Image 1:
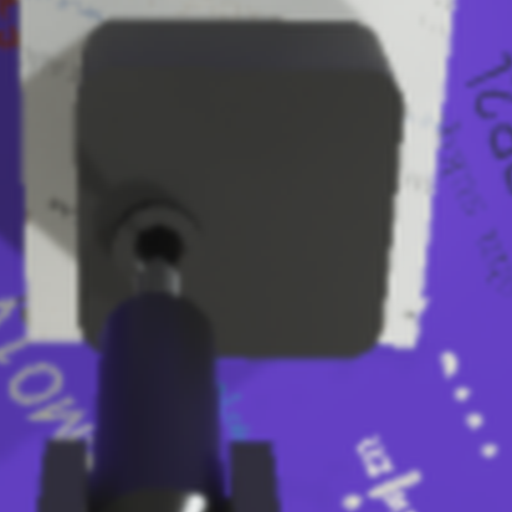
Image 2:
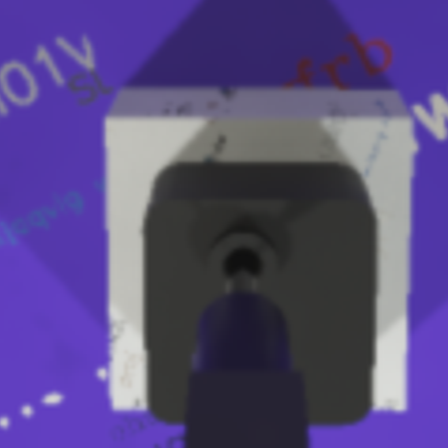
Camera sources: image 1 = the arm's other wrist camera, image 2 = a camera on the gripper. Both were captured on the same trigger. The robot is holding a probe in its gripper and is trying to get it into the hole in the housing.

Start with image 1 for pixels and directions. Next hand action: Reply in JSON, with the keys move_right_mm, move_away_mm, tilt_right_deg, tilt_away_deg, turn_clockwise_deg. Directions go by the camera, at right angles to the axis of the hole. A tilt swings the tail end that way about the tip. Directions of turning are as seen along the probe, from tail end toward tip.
{"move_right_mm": 0.0, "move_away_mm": 0.0, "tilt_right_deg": 0, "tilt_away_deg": 0, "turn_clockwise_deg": 0}
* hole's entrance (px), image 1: (157, 250)
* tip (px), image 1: (157, 257)
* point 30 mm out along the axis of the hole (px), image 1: (157, 344)
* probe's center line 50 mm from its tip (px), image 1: (157, 433)
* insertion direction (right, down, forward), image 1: [0.01, -0.52, 0.85]
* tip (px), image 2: (242, 271)
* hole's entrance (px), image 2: (242, 265)
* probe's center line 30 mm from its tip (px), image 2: (242, 341)
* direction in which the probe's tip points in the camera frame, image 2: [0.00, -0.21, 0.98]
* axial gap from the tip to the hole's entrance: 2.7 mm
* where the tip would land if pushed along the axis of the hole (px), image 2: (242, 265)
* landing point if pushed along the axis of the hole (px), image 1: (157, 250)
